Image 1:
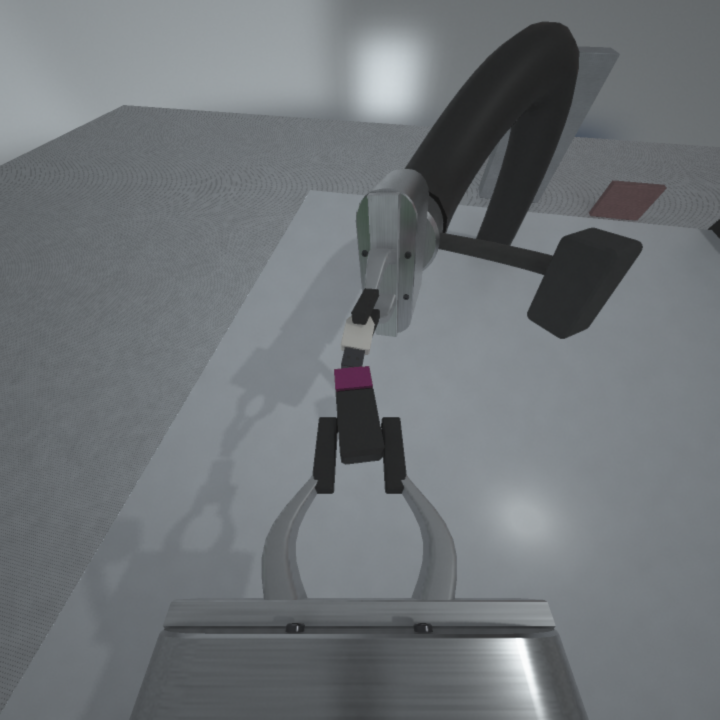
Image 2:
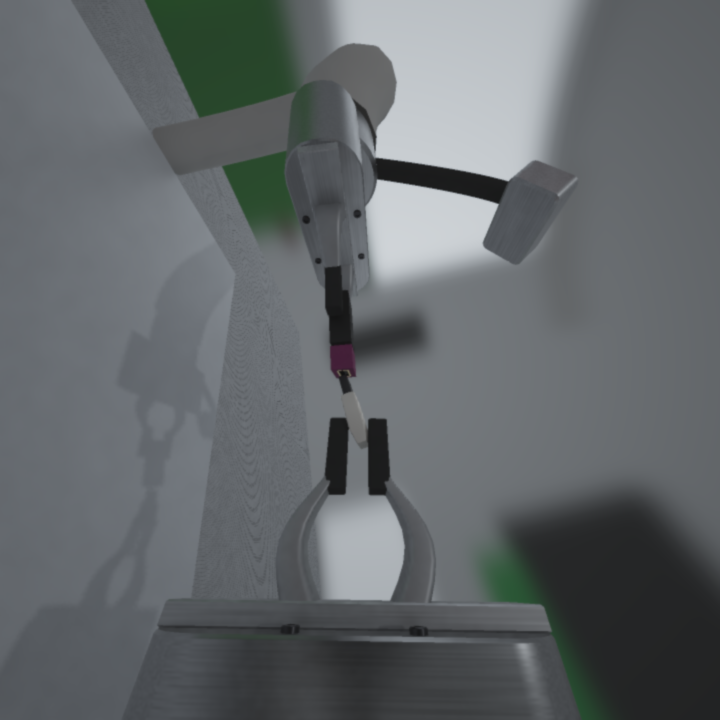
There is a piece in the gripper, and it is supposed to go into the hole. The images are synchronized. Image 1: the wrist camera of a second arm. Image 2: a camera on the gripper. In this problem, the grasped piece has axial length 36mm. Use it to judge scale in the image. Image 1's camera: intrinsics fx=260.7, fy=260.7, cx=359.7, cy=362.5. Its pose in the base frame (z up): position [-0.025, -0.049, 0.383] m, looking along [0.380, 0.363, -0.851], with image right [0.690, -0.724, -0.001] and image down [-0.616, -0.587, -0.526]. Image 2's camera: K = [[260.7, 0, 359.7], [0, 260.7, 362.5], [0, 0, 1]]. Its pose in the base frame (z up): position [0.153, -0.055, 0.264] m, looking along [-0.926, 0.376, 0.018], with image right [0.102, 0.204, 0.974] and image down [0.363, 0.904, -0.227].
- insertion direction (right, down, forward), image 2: [-0.07, -0.95, 0.30]
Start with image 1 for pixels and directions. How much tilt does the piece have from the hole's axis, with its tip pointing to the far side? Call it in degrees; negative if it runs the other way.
13
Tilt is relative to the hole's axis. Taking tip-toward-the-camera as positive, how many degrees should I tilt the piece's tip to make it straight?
13 degrees
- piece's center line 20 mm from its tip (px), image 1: [357, 338]
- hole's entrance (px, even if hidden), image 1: [351, 374]
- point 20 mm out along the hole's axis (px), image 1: [348, 348]
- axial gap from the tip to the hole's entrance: 4.0 mm
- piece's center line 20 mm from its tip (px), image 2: [354, 413]
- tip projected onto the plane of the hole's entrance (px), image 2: [344, 373]
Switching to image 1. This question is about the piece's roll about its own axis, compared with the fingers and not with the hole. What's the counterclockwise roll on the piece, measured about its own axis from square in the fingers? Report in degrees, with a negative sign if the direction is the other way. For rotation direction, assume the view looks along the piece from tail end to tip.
11
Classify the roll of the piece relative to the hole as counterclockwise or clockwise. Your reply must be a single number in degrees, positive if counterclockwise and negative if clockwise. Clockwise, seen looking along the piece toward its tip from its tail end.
3
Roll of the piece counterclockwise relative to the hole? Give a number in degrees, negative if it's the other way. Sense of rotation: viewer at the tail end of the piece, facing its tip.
3
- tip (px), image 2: [344, 380]
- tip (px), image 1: [351, 368]
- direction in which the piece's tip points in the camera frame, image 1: [-0.17, 0.88, -0.45]
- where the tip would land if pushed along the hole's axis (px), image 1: [351, 374]
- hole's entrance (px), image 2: [344, 373]
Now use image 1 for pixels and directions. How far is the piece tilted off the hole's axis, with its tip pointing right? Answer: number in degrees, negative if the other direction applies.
-17
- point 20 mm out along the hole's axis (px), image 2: [346, 410]
